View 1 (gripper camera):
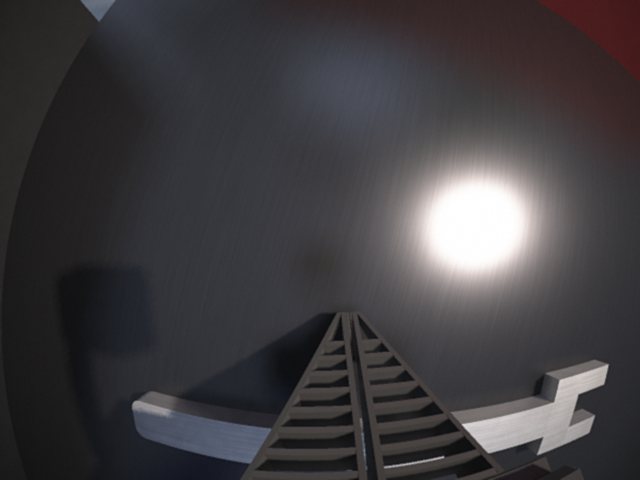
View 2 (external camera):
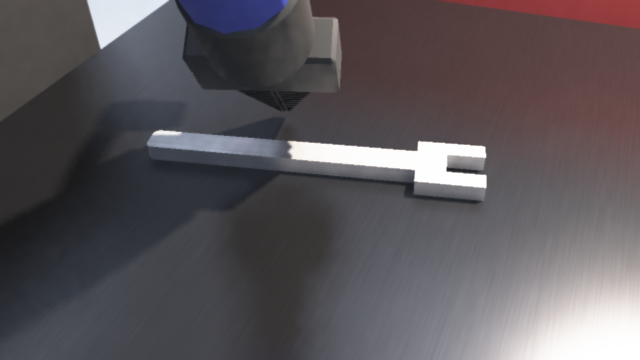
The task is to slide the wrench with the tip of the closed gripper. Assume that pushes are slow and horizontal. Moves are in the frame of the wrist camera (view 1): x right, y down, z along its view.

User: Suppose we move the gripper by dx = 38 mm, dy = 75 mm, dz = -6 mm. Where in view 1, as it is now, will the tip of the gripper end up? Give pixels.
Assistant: (425, 461)

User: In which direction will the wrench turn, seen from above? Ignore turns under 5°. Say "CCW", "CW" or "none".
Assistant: CCW

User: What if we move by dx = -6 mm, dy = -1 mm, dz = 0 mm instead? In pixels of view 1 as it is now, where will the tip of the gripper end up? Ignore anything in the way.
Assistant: (332, 314)

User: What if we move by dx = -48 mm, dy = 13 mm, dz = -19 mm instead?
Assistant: (212, 361)

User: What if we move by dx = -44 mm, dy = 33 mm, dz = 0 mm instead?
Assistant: (242, 387)
